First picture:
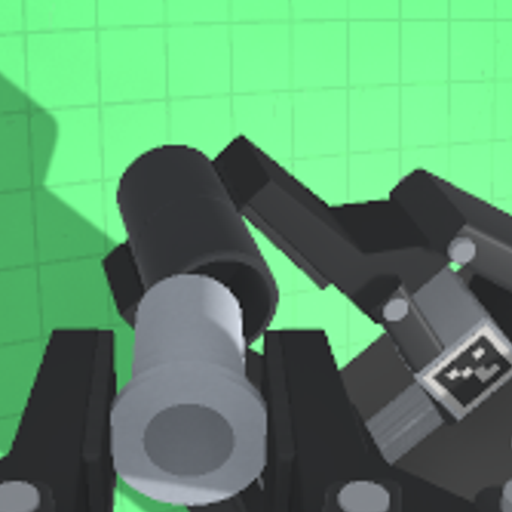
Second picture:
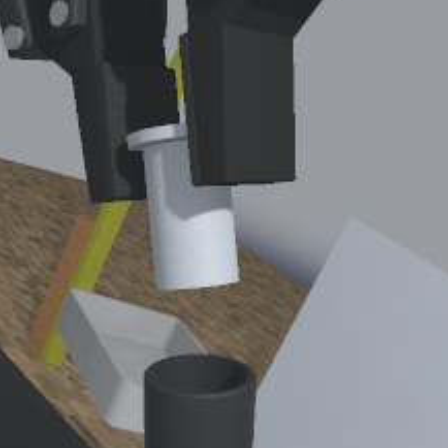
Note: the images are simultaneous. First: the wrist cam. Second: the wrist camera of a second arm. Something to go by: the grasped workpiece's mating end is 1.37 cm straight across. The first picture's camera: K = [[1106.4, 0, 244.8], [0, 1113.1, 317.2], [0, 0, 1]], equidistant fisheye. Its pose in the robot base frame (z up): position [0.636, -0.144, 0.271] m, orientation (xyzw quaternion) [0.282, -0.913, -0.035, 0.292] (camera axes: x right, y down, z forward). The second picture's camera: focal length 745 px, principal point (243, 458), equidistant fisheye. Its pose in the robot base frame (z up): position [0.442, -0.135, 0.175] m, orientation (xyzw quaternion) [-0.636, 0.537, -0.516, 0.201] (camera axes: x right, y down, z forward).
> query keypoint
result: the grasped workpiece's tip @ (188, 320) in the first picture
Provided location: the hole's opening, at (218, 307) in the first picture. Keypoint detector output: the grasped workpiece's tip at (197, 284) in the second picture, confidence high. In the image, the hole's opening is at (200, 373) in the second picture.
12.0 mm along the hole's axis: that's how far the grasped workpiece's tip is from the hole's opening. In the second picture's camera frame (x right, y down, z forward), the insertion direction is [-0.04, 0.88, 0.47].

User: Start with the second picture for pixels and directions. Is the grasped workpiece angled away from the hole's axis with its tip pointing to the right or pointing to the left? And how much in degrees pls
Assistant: right, 7°
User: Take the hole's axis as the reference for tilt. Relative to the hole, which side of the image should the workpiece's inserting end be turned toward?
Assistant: Left
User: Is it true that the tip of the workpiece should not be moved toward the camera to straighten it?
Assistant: Yes
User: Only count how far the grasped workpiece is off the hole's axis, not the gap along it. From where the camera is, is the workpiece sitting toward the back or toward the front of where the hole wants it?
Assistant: back
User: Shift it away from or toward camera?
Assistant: Toward
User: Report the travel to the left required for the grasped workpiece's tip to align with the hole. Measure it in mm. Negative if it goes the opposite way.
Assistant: -1
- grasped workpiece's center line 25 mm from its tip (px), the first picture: (188, 437)
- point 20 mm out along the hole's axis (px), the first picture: (254, 391)
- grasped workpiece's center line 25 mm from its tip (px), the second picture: (183, 135)
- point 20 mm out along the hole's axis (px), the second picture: (203, 250)
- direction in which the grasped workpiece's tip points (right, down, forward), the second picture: [0.09, 0.95, 0.31]
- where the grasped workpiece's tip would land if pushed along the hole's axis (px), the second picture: (196, 352)
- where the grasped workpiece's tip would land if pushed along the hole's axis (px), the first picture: (170, 273)
